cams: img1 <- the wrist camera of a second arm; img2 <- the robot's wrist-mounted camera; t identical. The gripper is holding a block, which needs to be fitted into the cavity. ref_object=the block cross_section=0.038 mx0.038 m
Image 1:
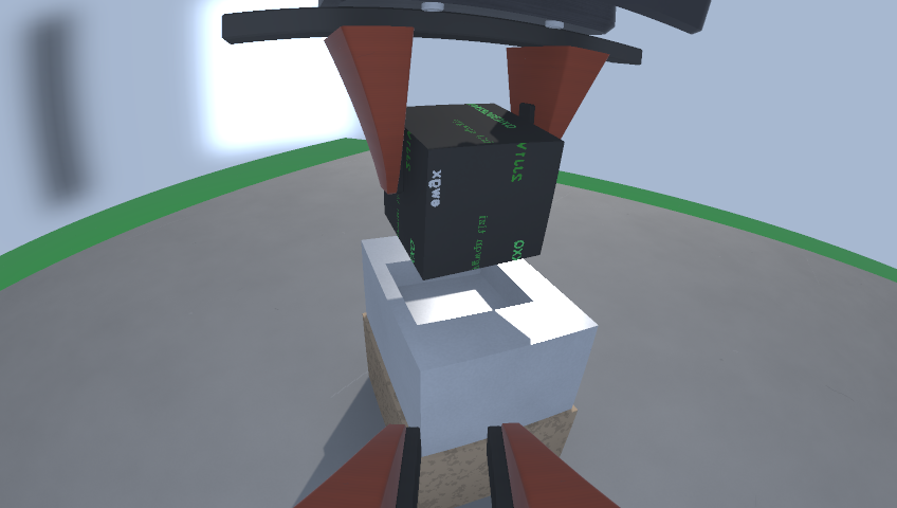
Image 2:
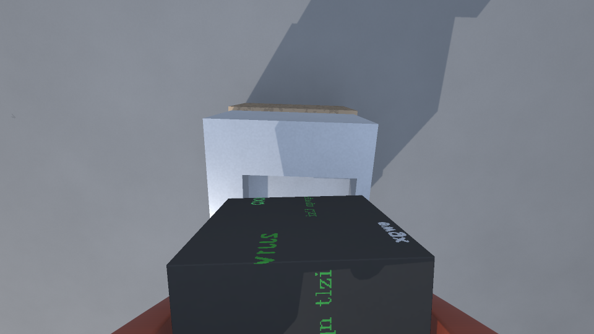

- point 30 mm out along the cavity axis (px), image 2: (297, 290)
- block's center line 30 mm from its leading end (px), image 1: (466, 143)
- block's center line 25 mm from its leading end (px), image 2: (300, 322)
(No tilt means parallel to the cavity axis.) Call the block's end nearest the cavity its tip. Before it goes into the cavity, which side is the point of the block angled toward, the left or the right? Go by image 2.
It's angled toward the left.
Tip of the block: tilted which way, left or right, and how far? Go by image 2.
2° to the left
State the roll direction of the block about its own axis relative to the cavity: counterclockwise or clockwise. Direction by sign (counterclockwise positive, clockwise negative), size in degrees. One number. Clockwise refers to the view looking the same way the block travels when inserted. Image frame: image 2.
3
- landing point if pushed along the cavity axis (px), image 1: (455, 281)
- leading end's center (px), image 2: (296, 259)
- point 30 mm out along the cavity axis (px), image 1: (459, 196)
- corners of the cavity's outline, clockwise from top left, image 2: (242, 174), (357, 178), (346, 274), (245, 271)
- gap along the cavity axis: 17.8 mm
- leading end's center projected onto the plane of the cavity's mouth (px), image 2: (297, 228)
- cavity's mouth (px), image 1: (455, 281)
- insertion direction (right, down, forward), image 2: [0.00, -0.28, 0.96]
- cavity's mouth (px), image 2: (297, 227)
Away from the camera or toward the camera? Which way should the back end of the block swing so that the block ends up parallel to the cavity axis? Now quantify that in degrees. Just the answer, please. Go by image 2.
away, 9°
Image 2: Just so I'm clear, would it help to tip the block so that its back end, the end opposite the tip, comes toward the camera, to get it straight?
No
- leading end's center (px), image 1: (458, 233)
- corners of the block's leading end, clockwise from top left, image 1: (384, 213), (483, 198), (540, 255), (423, 281)
